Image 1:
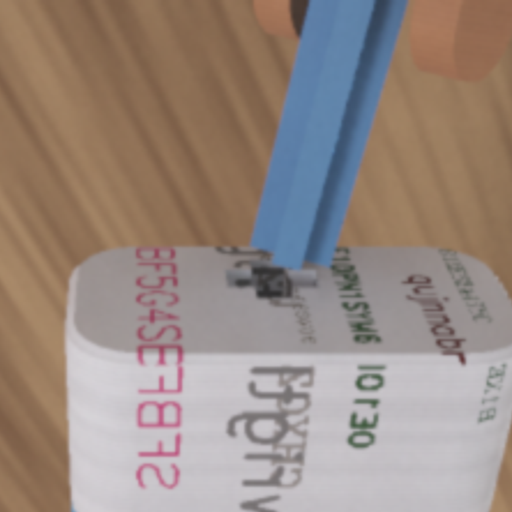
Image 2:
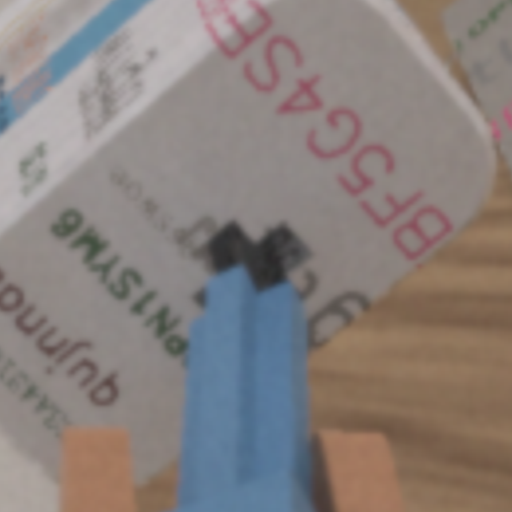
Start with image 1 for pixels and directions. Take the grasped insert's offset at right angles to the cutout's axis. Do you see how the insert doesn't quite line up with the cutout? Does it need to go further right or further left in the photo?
It needs to go further left.
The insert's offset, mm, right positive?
1.8 mm
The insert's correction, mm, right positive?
-1.8 mm
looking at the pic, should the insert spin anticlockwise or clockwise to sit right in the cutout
anticlockwise
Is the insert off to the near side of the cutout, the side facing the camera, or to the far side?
far
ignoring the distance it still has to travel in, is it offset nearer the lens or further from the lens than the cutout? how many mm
further from the lens, 1.7 mm
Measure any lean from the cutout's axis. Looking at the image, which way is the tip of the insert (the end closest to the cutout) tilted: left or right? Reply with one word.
left
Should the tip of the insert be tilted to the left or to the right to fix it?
The tip should be tilted to the right.
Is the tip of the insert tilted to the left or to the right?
The tip is tilted to the left.
